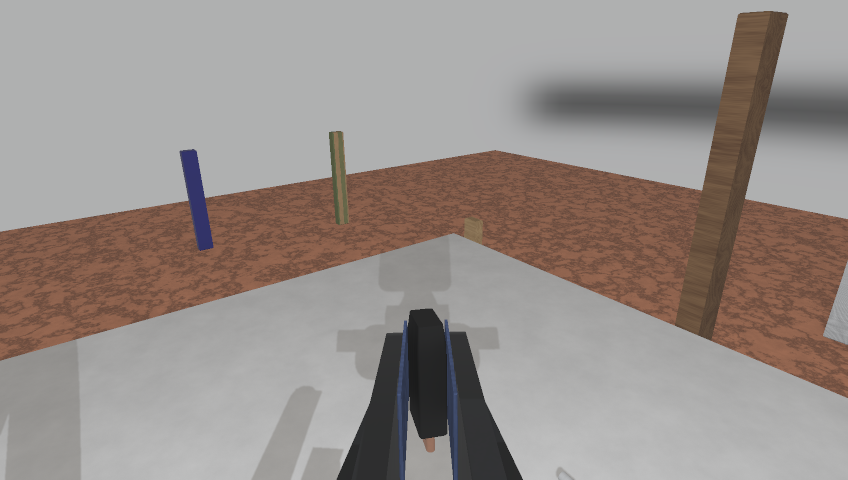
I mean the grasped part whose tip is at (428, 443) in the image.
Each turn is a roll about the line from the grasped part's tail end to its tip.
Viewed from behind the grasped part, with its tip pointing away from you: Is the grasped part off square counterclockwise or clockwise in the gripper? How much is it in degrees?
counterclockwise, 12.6°
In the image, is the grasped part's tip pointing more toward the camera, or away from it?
away
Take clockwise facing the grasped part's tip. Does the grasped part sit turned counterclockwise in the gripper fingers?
no
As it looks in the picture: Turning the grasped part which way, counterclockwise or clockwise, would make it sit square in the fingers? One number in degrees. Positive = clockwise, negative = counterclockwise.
12.6
